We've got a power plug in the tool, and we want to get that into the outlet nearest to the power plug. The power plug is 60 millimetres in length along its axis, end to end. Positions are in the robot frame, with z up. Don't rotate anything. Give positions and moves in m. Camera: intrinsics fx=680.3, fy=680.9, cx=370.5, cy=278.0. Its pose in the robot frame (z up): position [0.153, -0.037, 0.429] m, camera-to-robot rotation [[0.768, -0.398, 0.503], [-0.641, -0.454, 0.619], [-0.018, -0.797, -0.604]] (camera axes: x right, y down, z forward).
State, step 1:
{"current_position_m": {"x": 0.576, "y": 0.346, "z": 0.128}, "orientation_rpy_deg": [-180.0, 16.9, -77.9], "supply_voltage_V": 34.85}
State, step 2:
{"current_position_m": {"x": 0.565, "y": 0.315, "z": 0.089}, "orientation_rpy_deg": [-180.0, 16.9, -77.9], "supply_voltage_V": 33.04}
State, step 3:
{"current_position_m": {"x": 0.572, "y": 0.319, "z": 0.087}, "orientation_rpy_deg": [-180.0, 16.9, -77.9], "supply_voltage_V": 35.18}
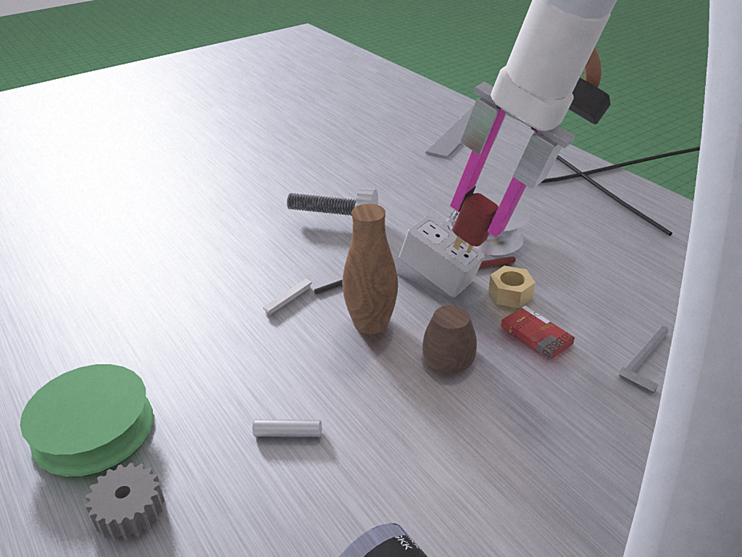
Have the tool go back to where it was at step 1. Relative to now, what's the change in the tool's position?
{"x": 0.004, "y": 0.027, "z": 0.041}
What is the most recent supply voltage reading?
35.18 V
